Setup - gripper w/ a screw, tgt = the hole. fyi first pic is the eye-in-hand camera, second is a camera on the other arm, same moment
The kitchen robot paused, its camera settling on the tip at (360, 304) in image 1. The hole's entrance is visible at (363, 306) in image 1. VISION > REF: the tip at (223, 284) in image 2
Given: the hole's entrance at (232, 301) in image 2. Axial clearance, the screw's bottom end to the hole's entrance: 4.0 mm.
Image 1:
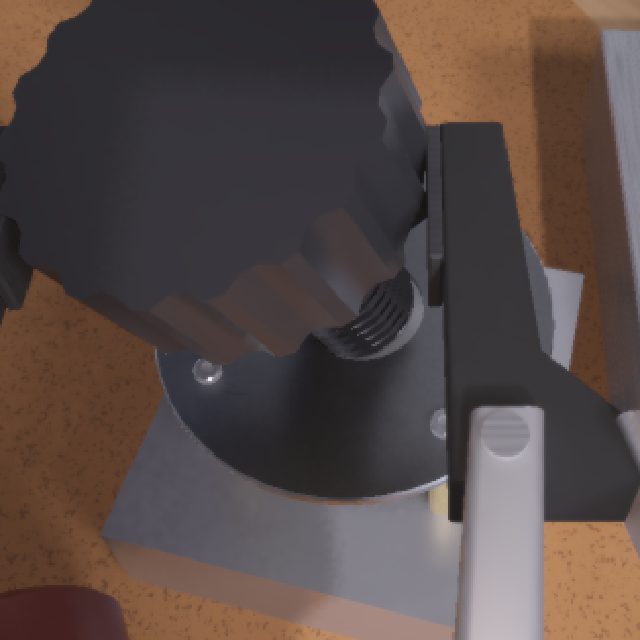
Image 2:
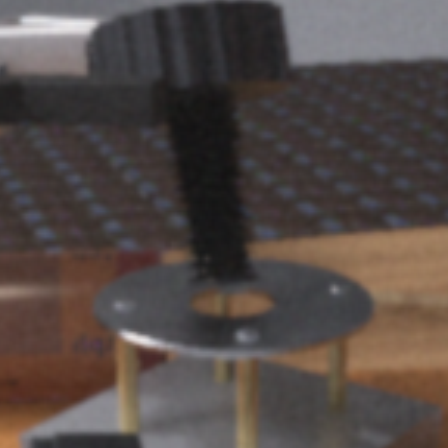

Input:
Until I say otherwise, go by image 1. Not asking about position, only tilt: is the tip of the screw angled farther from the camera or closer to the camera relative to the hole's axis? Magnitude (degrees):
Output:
11° farther
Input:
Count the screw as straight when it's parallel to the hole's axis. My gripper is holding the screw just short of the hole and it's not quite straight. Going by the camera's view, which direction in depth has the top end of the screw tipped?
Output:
Toward the camera
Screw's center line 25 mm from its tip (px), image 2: (210, 182)
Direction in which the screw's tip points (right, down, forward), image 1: [0.25, 0.43, 0.87]
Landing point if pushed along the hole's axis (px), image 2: (224, 299)
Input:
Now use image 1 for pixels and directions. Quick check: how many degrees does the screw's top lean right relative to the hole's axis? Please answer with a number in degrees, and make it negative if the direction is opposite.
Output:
-15
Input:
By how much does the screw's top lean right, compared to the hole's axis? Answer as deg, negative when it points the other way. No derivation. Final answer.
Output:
-15
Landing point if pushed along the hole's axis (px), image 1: (361, 316)
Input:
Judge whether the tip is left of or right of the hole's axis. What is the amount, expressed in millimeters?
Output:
0.4 mm left
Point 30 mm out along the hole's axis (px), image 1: (353, 198)
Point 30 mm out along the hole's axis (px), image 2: (229, 181)
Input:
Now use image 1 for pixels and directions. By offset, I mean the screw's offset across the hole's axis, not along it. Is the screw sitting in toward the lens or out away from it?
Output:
in
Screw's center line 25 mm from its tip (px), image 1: (310, 247)
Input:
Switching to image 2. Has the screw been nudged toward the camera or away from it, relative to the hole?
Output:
Away from it
